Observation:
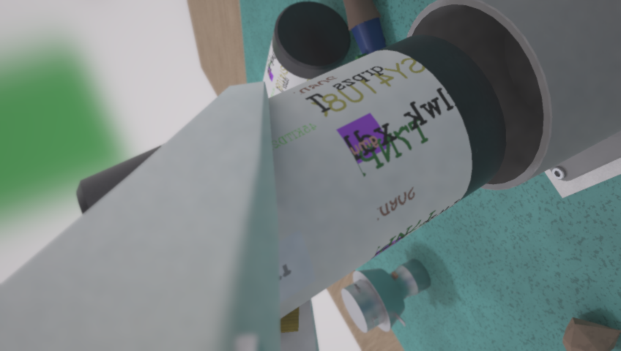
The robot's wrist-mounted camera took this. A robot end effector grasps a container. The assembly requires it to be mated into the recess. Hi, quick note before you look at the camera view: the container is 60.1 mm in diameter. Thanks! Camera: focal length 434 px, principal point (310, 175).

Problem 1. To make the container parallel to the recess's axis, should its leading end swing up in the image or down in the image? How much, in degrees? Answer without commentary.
4° down
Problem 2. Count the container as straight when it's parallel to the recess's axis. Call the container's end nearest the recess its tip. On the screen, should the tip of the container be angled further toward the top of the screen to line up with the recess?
No
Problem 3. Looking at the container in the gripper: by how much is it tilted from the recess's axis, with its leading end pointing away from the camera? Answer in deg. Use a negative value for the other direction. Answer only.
4
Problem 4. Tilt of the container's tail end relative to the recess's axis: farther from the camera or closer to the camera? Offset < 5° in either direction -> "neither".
neither
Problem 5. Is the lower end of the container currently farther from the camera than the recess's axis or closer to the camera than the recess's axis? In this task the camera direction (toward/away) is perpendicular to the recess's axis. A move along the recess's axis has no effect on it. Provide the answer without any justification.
Farther
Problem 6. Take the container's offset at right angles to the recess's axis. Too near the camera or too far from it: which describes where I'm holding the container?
Too far from it.
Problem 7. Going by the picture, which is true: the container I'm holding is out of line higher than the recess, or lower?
lower
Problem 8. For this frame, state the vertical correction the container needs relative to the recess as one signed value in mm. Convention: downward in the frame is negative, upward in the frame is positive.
+1.4 mm
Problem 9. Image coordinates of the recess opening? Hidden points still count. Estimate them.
(462, 99)
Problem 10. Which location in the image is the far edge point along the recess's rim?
(415, 120)
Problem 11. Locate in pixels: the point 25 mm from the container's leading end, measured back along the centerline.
(386, 142)
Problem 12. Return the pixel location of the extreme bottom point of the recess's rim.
(498, 183)
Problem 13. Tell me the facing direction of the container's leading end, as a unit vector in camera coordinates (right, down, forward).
[0.82, -0.44, 0.36]
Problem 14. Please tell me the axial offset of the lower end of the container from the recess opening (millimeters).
8.6
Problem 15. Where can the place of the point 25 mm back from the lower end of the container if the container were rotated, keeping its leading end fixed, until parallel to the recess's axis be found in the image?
(382, 139)
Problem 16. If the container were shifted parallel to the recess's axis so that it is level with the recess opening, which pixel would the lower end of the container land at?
(456, 106)
